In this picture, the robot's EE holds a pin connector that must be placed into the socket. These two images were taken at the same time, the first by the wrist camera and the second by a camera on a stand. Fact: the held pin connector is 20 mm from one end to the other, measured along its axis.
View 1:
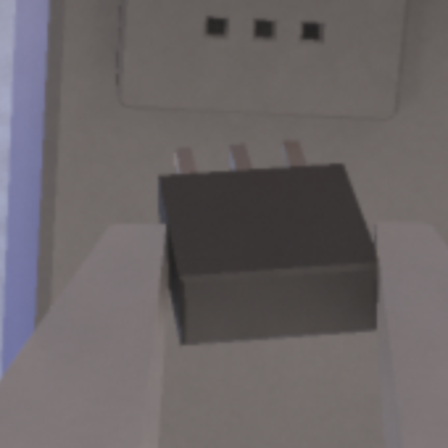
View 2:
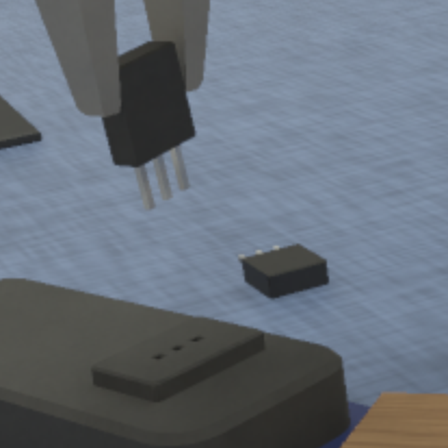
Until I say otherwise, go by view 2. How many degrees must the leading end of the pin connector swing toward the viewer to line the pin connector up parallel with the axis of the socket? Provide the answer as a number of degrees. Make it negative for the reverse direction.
3
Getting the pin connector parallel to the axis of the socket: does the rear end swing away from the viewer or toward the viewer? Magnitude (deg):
Away, 3°
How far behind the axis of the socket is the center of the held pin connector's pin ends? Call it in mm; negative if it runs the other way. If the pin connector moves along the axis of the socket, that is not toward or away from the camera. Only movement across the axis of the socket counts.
1.7
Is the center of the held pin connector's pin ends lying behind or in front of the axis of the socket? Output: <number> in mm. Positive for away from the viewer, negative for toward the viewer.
1.7
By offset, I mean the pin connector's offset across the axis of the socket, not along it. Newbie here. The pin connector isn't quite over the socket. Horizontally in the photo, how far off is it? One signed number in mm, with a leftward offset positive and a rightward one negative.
-2.2 mm
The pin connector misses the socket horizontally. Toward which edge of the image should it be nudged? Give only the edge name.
left
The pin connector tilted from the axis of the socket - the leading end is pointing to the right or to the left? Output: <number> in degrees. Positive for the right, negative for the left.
4
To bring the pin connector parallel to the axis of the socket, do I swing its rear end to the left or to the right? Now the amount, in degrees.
Right, 4°
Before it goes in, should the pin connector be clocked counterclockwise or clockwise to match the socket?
clockwise
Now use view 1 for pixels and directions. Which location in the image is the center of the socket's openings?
[264, 30]
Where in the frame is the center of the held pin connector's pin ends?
[237, 151]
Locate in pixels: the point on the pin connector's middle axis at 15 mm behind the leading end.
[269, 265]
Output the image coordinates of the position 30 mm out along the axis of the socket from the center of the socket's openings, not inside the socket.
[287, 223]
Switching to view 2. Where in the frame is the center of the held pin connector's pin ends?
[167, 198]
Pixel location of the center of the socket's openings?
[177, 347]
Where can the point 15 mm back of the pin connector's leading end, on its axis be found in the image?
[140, 90]
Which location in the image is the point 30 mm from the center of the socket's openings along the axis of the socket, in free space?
[139, 134]
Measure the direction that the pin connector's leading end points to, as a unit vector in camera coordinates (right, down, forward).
[0.17, 0.87, 0.47]
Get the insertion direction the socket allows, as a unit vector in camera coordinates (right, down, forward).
[0.11, 0.91, 0.41]
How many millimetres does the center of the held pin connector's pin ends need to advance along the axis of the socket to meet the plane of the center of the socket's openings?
20.5 mm
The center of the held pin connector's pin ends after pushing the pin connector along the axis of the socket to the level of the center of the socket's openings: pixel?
[192, 340]
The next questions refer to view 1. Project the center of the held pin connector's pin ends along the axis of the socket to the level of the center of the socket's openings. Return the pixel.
[227, 27]
